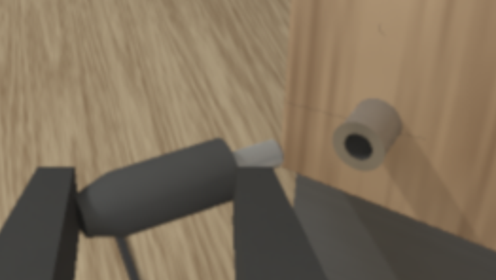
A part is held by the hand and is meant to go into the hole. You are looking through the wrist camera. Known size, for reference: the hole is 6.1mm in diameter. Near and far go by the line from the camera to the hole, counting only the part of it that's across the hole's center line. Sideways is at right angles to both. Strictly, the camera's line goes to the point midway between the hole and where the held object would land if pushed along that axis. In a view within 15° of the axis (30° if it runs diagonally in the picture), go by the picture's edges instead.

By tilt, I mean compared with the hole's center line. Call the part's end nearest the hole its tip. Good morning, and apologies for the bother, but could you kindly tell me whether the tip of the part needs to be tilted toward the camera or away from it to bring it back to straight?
Away

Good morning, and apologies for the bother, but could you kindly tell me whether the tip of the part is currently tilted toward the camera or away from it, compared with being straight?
Toward

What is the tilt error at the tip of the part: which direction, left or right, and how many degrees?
Right, 29°

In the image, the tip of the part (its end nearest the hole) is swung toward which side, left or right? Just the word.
right
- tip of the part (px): (279, 152)
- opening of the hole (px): (358, 146)
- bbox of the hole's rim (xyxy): [344, 133, 372, 160]
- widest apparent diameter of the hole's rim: 32 px
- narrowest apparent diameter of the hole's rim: 24 px
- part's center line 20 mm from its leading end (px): (182, 183)
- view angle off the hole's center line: 41 degrees
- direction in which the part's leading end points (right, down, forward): [0.91, -0.31, 0.28]
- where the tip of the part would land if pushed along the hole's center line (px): (304, 123)
